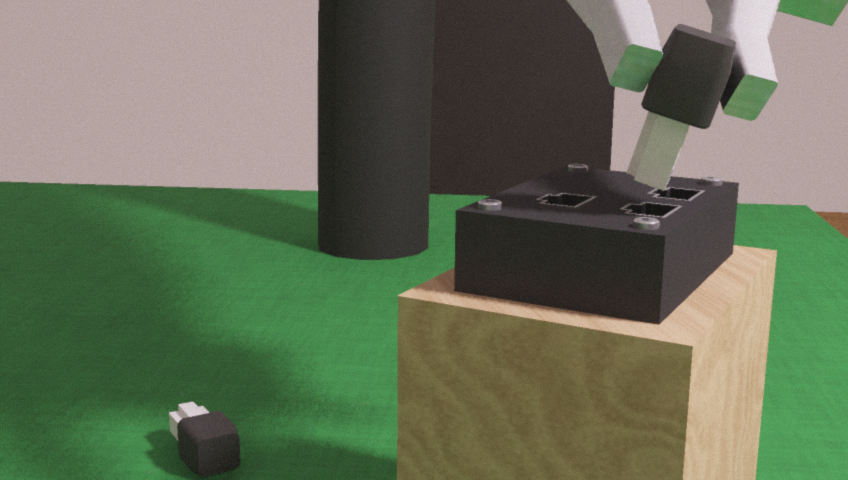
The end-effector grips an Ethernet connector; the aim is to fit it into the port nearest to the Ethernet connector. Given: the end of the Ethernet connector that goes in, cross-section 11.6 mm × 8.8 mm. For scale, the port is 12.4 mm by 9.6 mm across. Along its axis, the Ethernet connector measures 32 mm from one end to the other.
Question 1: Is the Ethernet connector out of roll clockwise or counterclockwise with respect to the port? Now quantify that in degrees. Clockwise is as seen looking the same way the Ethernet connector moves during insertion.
counterclockwise, 10°
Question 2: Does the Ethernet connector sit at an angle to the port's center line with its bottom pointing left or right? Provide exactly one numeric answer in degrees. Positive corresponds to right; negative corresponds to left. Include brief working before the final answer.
Bottom at (652, 180)
30 mm back along its center line: (702, 44)
If it were straight, that would be at (661, 36)
The difference has a component of 41.4 px right
At about 5.03 px/mm, that's 41.4 / 5.03 = 8.2 mm
Its back end leans asin(8.2 / 30) = 16° that way, so its bottom points left
Answer: -16
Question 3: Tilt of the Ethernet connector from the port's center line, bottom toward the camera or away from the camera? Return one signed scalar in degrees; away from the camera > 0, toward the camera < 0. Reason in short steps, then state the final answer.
If it were straight, the Ethernet connector would be seen about 80° from end-on
It's seen about 76° from end-on
Its back end leans 80 - 76 = 4° toward the camera, so its bottom points away from the camera
Answer: 4
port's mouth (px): (653, 209)
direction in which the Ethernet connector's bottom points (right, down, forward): [-0.26, 0.90, 0.36]
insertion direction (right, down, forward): [-0.01, 0.97, 0.24]
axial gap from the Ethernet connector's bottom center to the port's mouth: 6.9 mm
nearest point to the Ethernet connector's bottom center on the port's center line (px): (655, 178)
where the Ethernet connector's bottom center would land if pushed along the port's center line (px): (650, 211)
